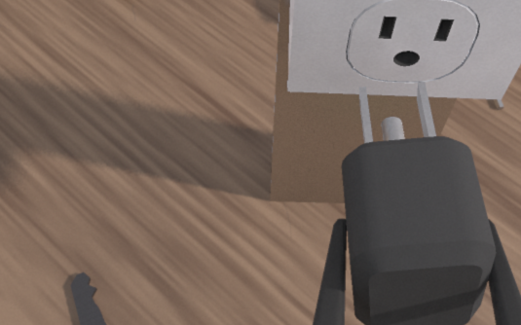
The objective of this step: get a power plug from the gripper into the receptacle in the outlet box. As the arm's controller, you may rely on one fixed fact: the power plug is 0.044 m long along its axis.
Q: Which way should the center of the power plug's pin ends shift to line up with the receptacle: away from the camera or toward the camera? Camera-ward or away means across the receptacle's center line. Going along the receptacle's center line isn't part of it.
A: toward
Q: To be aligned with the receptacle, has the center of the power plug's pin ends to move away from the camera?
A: no
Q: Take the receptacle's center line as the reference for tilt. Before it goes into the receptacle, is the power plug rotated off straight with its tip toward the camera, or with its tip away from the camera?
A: It's rotated with its tip away from the camera.
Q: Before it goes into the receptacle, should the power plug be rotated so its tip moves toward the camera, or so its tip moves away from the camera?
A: It should be rotated so its tip moves toward the camera.
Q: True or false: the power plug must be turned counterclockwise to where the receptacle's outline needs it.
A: False
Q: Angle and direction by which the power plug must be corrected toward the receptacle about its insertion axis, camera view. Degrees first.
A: 9° clockwise
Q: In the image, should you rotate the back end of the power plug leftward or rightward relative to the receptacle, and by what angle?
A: Leftward, 3°
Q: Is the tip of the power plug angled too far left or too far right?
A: Too far left
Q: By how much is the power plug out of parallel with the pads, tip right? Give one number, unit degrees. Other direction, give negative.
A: -5
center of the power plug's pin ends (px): (391, 106)
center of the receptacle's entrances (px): (411, 43)
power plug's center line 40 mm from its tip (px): (419, 280)
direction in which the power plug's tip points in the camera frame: [-0.05, -0.73, 0.68]
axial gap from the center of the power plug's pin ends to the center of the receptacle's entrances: 12.6 mm
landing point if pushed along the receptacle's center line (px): (387, 61)
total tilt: 5 degrees
